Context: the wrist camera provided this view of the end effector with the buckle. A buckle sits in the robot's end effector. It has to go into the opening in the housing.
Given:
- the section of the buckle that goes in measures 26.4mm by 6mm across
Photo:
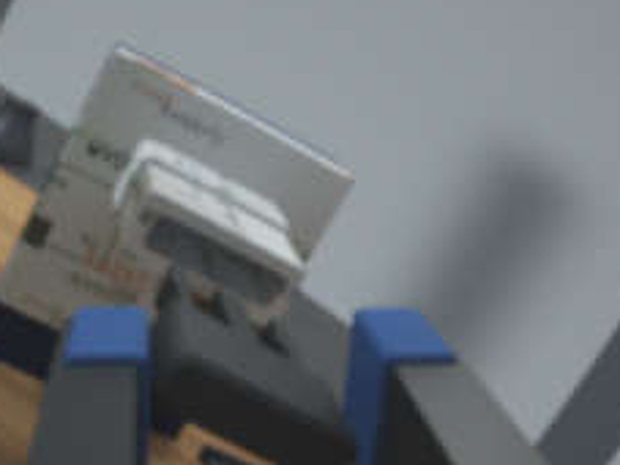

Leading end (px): x=220, y=306
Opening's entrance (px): x=214, y=261
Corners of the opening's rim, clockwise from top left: x=158, y=210, x=287, y=278, x=267, y=310, x=139, y=245
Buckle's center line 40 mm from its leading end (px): x=256, y=415
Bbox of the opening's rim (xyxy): [139, 210, 287, 310]
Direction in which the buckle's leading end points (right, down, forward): [-0.04, -0.41, 0.91]
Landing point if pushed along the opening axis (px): x=215, y=289

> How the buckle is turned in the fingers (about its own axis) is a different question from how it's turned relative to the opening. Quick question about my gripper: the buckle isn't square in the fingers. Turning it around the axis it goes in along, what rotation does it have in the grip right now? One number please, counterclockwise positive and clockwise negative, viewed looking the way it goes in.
-31°

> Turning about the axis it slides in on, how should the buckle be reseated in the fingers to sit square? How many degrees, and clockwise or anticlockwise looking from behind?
31 degrees anticlockwise

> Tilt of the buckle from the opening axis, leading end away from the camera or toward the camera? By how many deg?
Toward, 1°

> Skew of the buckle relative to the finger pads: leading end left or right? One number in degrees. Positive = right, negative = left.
-3

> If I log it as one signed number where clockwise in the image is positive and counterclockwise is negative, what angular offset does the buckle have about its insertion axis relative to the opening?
3°

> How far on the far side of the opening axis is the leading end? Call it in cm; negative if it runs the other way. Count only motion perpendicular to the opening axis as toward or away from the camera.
0.5
